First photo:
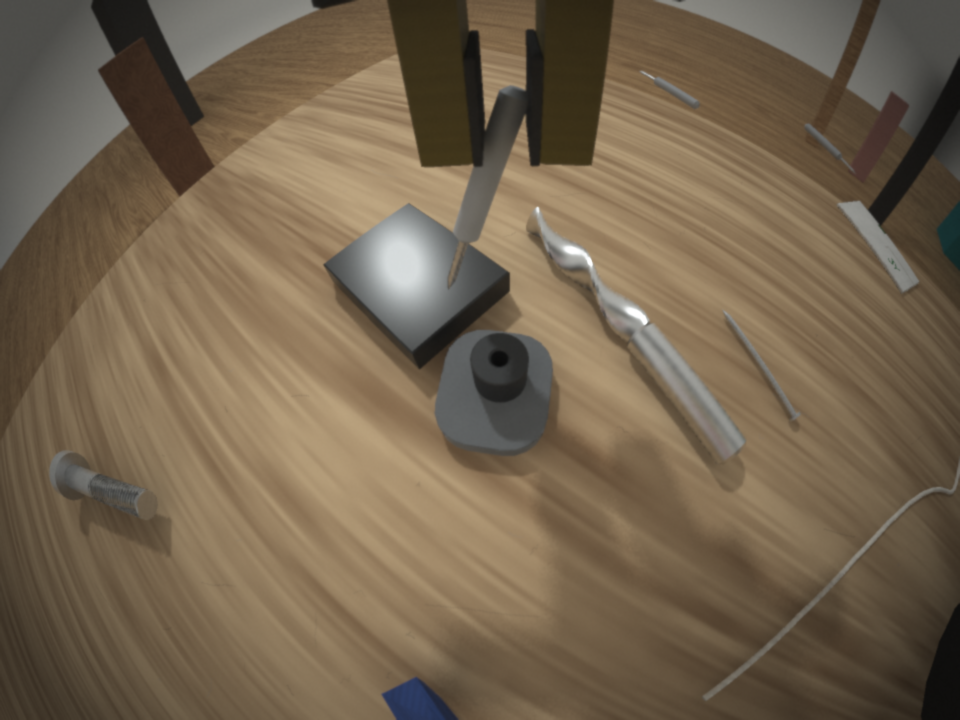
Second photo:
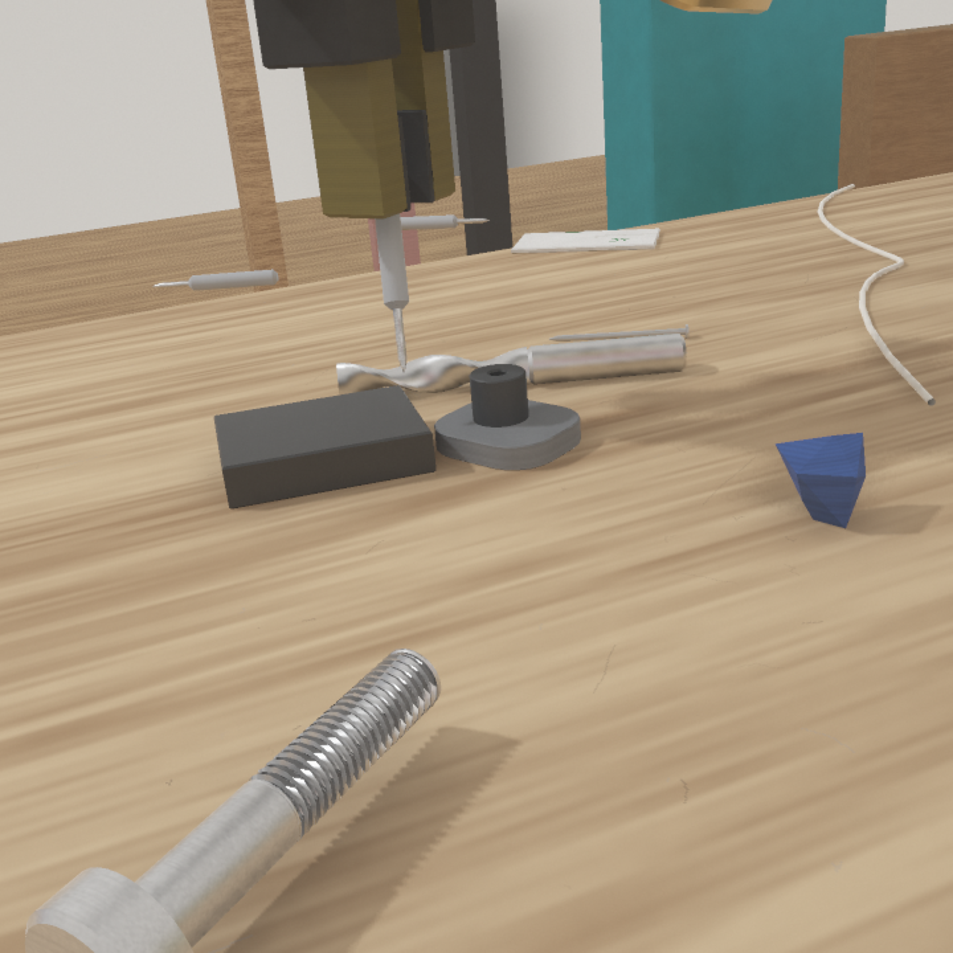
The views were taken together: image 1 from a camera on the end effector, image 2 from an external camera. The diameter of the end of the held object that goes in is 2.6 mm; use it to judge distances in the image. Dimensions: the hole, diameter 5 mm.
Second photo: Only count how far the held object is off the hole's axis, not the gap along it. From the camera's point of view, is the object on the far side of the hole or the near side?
The near side
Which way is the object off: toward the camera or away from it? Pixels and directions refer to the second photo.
Toward the camera, 0.6 mm.
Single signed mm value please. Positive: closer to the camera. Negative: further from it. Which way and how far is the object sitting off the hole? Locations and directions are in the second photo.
0.6
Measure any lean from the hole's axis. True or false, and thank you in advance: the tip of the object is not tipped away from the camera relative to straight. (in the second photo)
True
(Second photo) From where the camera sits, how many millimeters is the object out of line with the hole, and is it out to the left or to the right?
26.5 mm, to the left
